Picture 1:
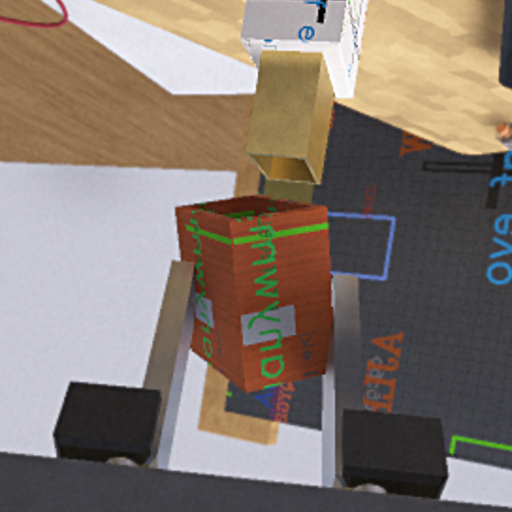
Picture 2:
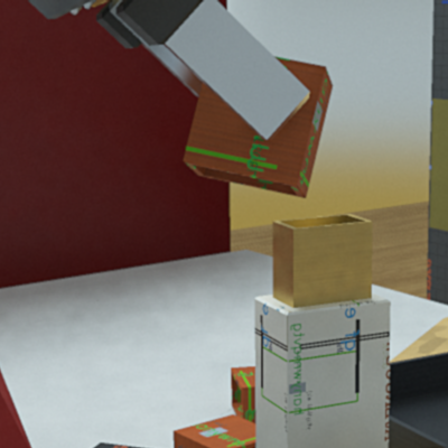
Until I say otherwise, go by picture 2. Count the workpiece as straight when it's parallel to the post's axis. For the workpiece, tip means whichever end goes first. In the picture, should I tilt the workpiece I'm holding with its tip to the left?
No
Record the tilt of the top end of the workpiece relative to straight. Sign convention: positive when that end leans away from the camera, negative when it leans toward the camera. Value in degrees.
18°
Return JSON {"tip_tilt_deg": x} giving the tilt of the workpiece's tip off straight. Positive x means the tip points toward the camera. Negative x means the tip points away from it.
{"tip_tilt_deg": 18}
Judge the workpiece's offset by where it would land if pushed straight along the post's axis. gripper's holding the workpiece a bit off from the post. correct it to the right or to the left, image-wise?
to the right
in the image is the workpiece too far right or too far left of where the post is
too far left
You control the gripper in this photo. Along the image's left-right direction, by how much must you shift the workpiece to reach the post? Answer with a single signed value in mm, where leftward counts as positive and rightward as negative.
-19.9 mm
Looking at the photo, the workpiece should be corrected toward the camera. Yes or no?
No
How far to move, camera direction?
11.9 mm away from the camera.
